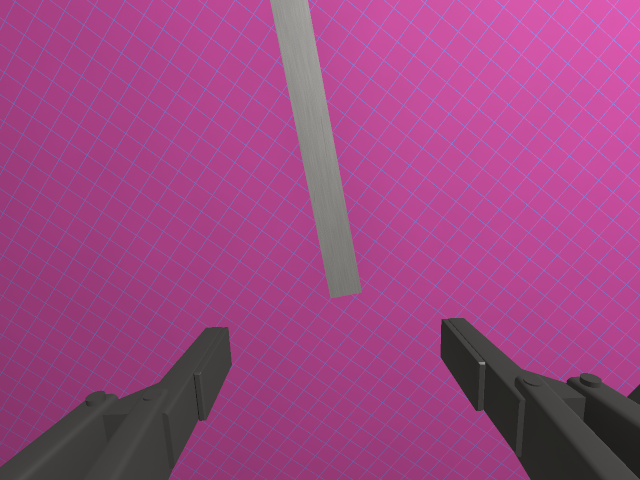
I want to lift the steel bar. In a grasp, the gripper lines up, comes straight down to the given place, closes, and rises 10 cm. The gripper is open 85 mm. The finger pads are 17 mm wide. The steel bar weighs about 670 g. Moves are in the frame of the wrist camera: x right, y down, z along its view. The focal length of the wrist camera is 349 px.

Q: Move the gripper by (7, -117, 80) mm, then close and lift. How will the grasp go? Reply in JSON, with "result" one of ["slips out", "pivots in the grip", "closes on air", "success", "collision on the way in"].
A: {"result": "success"}

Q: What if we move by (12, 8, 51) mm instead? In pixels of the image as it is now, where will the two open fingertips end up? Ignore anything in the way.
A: (275, 331) and (430, 326)

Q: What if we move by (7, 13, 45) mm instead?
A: (265, 345) and (424, 339)
